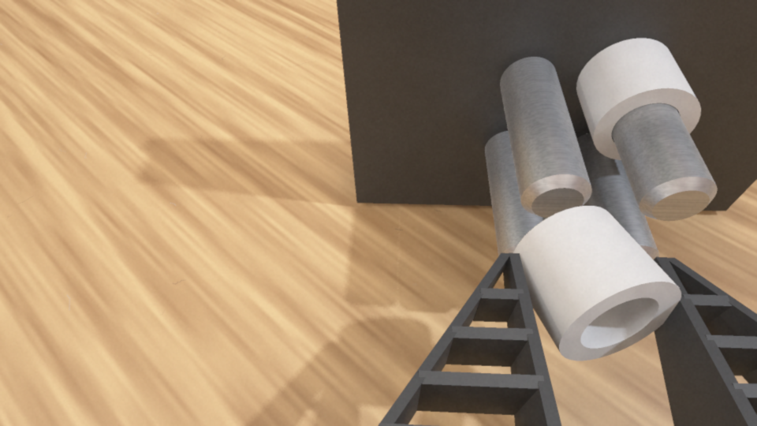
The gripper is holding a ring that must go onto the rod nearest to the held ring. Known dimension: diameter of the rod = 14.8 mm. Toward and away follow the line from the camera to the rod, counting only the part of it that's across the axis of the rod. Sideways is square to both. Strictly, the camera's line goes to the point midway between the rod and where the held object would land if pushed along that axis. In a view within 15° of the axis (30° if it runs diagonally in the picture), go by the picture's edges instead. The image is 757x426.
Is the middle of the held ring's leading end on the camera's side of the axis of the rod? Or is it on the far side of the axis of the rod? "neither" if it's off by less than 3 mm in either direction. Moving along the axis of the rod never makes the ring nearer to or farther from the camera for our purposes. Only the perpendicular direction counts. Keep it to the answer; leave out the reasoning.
Far side
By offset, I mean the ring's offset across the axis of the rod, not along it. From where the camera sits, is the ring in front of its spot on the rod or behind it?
behind
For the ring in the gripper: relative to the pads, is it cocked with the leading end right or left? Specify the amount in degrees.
Left, 17 degrees
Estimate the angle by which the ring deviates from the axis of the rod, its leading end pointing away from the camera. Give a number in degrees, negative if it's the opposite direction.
3
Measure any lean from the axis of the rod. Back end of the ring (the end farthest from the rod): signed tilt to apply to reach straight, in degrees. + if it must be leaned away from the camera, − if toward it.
3°
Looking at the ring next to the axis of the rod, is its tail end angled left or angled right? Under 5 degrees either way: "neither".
Right
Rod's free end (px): (557, 203)
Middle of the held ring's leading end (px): (561, 246)
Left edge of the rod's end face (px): (531, 209)
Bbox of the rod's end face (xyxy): [531, 188, 583, 218]
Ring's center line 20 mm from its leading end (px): (618, 323)
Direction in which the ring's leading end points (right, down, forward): [-0.24, -0.65, 0.72]
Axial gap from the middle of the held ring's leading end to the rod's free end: 8 mm
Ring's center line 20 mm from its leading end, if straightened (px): (581, 336)
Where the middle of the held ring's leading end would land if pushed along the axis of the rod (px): (554, 218)
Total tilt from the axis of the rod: 20 degrees
